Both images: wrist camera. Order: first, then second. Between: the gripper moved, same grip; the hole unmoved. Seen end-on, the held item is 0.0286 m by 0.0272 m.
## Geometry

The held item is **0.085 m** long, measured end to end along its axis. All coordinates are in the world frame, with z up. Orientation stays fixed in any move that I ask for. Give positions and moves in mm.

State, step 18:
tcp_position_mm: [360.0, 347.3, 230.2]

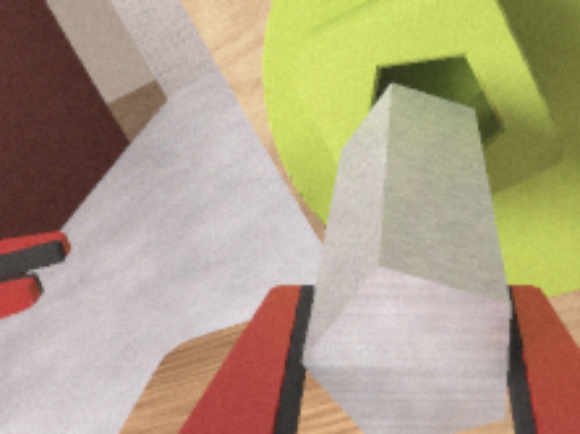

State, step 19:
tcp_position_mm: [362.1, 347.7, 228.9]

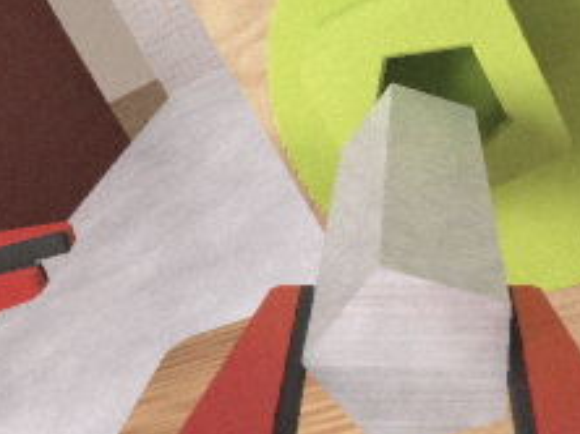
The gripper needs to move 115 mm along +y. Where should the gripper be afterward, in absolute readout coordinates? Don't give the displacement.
[362.1, 462.7, 228.9]

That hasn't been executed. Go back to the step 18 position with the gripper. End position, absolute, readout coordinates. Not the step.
[360.0, 347.3, 230.2]
